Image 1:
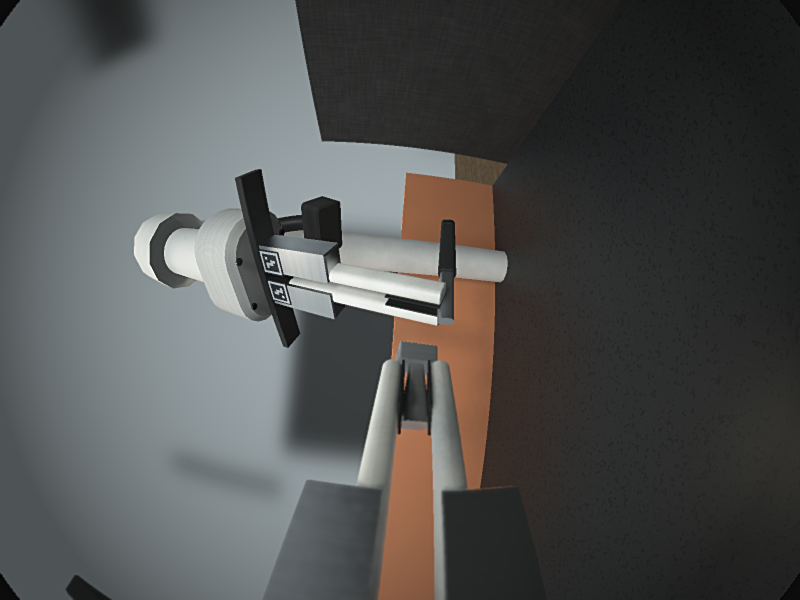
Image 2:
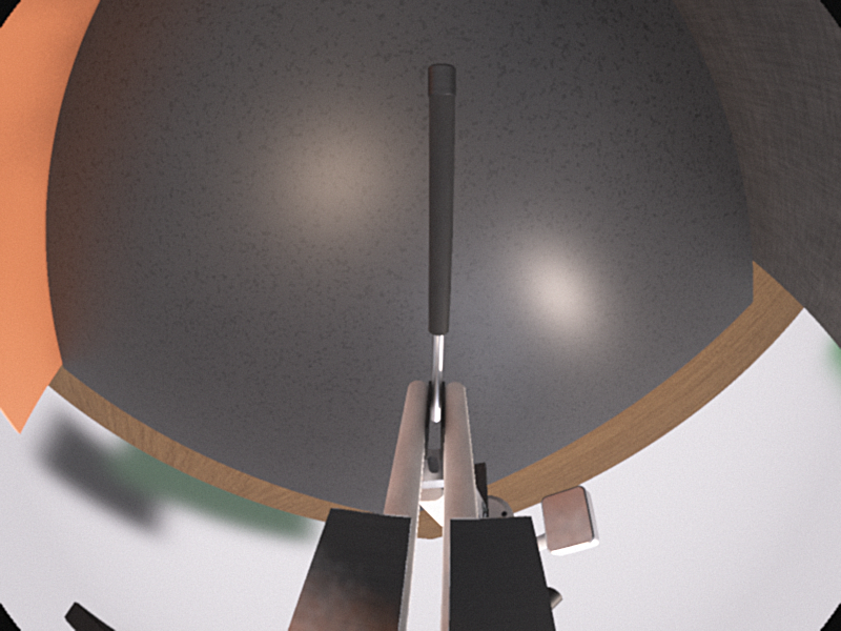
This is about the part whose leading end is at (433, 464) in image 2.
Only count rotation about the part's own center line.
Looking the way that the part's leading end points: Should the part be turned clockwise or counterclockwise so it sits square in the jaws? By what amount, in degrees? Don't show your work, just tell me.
11° counterclockwise
